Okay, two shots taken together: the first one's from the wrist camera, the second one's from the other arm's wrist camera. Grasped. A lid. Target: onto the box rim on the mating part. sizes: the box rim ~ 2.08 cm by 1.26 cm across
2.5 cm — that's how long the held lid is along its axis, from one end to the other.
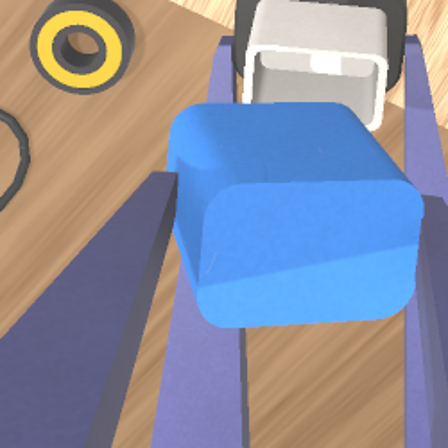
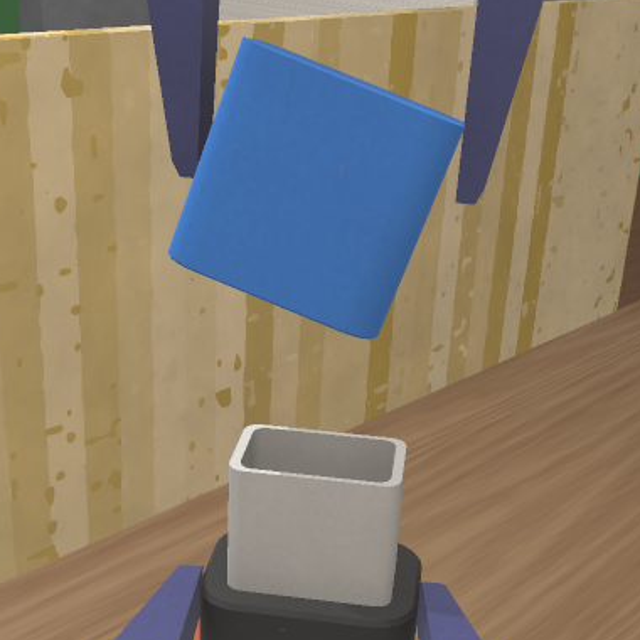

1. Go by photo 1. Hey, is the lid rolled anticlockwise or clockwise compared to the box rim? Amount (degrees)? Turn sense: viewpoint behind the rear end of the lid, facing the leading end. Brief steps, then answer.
Across its leading end, its midline runs from [166, 165] to [355, 161]
Matched to the box rim, that would run from [166, 168] to [355, 159]
So it's rolled about 2° clockwise
Answer: Clockwise, 2°
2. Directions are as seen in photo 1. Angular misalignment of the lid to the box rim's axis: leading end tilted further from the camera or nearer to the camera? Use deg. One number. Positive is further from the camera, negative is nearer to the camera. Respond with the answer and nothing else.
9
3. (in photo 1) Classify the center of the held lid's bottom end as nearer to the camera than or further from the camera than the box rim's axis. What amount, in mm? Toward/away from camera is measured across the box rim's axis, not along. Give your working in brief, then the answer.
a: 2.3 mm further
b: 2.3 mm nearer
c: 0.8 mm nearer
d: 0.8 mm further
Photo 1: leading end at [263, 163], box rim at [314, 88]
Photo 2: leading end at [279, 287], box rim at [319, 453]
Let g be the gap along the axis, d the offset away from photo 1's camera, and s the offset to the right in photo 1
s ≈ -5.7 mm
In photo 1 it looks 10.3 mm out along the axis: 0.46 g + 0.89 d + 0.03 s = 10.3
In photo 2 it looks 18.8 mm out along the axis: 0.88 g - 0.46 d - 0.07 s = 18.8
Solving: g = 21.3 mm, d = 0.8 mm
Answer: d
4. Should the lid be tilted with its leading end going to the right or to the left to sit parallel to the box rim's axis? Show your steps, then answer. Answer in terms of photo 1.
Leading end at [263, 163]
20 mm back along its center line: [302, 234]
If it were straight, that would be at [247, 255]
The difference has a component of 51.0 px to the right
At about 8.75 px/mm, that's 51.0 / 8.75 = 5.8 mm
Its rear end leans asin(5.8 / 20) = 17° that way, so its leading end points to the left
Answer: Right
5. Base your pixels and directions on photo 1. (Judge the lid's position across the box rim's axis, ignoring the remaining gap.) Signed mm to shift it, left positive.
-5.7 mm
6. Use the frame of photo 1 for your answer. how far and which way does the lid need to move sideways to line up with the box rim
5.7 mm right
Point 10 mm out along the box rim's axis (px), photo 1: [311, 121]
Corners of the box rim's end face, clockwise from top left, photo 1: [246, 43], [389, 56], [380, 132], [241, 119]
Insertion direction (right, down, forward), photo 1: [0.04, -0.34, 0.94]
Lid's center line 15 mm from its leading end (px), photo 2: [326, 165]
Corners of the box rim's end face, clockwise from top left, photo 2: [246, 423], [407, 439], [400, 488], [226, 469]
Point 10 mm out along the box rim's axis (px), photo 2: [324, 379]
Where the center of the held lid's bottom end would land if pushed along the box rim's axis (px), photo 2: [273, 451]
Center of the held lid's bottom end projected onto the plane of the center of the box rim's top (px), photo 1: [275, 88]
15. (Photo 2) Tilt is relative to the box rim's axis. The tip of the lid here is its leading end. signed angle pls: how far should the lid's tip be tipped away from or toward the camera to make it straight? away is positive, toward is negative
+6°
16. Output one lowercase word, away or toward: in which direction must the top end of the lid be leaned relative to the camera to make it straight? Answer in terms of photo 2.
toward
